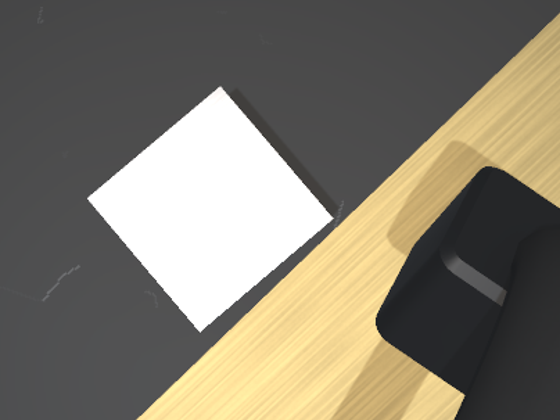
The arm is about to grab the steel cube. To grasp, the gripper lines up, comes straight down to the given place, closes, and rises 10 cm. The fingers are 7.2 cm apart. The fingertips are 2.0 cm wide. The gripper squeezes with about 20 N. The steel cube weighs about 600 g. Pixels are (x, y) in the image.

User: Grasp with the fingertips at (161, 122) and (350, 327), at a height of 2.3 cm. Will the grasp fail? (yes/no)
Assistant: no
